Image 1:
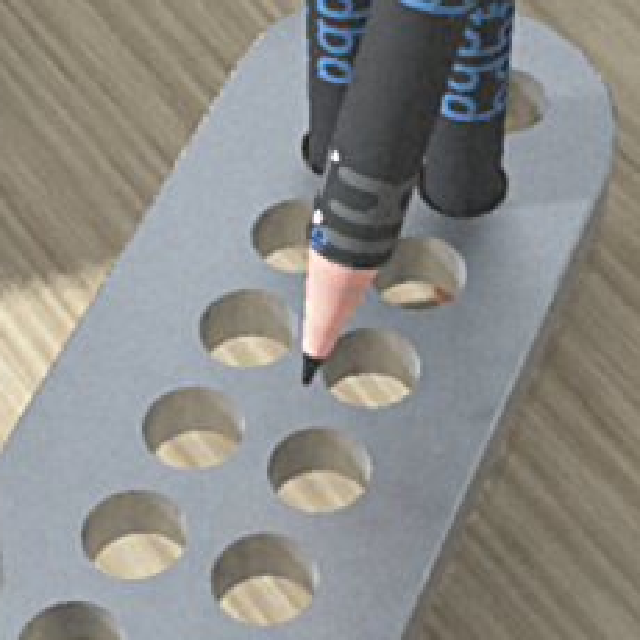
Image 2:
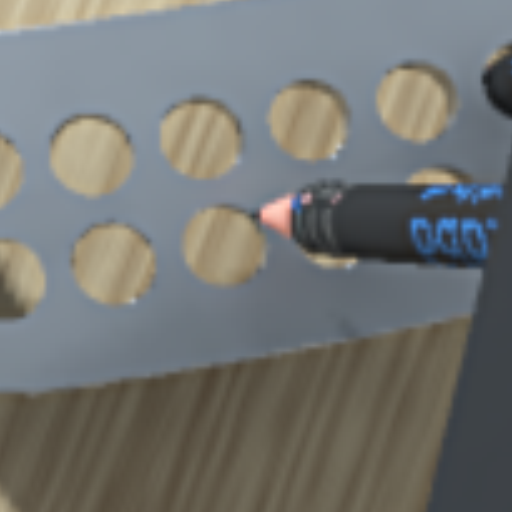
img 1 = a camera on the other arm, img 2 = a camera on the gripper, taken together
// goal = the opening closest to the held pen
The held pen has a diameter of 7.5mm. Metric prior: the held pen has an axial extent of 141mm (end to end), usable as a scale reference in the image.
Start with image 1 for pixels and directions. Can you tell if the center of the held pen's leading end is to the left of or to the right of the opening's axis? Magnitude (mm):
Left, 1 mm
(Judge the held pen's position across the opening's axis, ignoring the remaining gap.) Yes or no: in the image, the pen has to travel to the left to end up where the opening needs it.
No
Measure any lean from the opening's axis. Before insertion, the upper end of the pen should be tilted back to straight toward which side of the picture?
Left
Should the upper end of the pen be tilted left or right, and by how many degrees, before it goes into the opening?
Left, 15 degrees
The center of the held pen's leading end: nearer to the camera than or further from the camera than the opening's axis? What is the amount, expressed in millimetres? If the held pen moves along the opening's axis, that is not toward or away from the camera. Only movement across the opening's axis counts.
Further, 4 mm
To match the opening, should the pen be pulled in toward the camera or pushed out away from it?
Pulled in
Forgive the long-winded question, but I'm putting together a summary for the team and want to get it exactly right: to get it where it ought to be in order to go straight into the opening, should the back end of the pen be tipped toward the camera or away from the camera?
Toward
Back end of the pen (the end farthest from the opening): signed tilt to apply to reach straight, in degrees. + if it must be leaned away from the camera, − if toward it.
-15°
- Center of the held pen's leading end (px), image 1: (305, 383)
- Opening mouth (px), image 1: (319, 468)
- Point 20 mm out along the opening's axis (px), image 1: (316, 330)
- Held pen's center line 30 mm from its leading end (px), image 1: (395, 94)
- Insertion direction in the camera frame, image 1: [-0.04, 0.59, 0.80]
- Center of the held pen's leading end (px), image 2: (255, 215)
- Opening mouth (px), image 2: (225, 245)
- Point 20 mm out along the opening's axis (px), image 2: (238, 239)
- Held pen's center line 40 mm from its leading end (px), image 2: (451, 225)
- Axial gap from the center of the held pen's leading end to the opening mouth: 7 mm
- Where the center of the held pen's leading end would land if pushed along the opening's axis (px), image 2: (250, 218)
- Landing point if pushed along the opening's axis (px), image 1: (307, 431)
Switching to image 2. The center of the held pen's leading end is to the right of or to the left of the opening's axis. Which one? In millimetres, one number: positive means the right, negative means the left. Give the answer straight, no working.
3
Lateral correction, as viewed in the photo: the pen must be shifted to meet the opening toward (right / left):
Left
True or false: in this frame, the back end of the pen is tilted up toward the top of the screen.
False
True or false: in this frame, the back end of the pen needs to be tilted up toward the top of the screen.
True
